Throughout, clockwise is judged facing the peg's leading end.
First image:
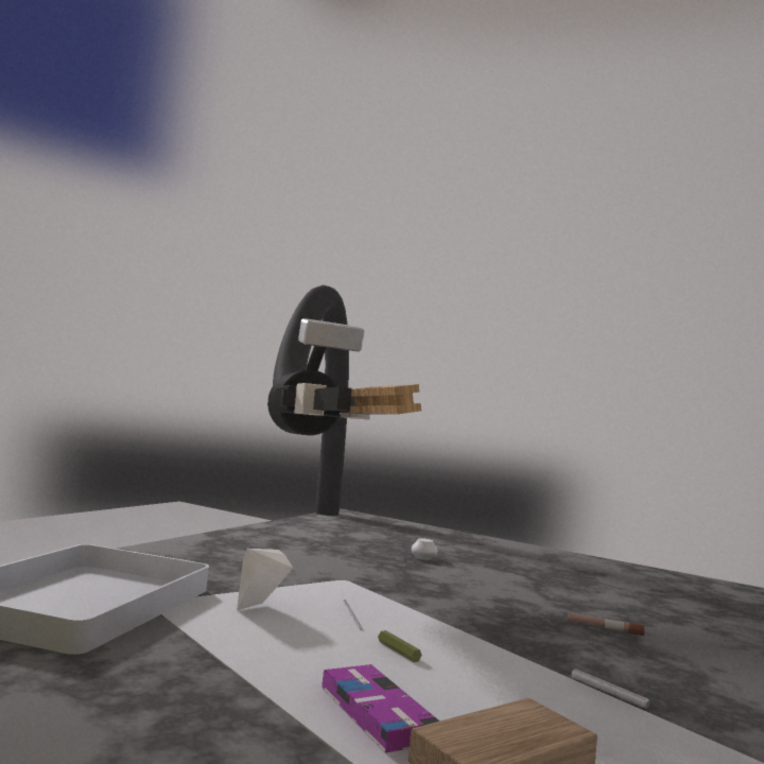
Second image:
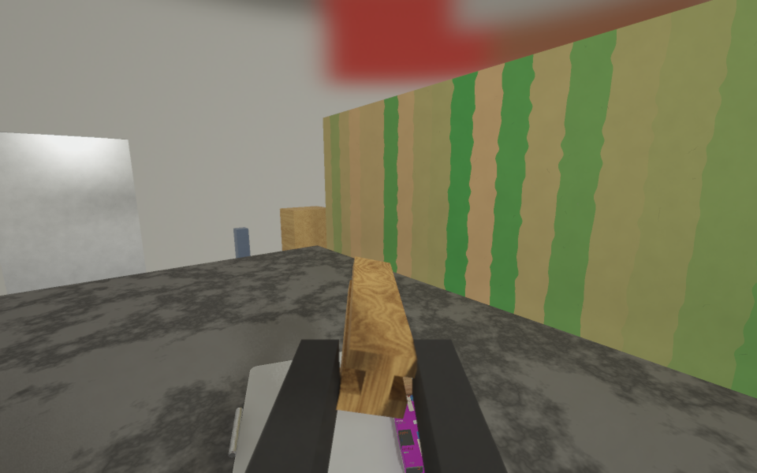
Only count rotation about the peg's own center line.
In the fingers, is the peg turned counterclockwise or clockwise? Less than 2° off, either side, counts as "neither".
counterclockwise
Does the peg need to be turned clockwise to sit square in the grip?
yes
